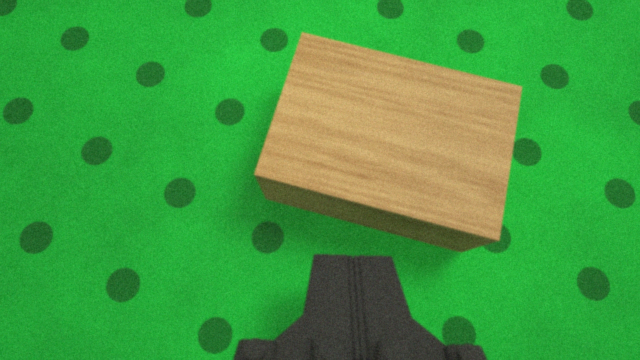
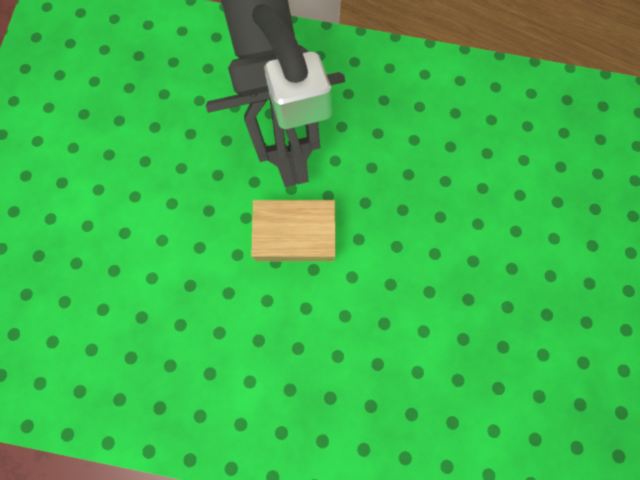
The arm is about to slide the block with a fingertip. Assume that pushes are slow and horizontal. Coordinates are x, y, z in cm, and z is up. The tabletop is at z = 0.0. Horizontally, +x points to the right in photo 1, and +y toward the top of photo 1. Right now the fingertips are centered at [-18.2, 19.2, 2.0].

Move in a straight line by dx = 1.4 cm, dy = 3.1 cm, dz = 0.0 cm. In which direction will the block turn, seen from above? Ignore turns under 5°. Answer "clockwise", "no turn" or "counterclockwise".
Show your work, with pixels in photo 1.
The push goes from [350, 280] to [396, 173].
In photo 1, it goes mostly up.
The center of mass is at [384, 146]. Projected to the push's height, it's at [388, 139].
The push's line passes right of the center of mass.
Pushing up, right of the center of mass, turns it counterclockwise.
Answer: counterclockwise

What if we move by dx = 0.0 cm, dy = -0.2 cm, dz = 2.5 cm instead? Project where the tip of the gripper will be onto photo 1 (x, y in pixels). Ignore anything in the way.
[360, 283]
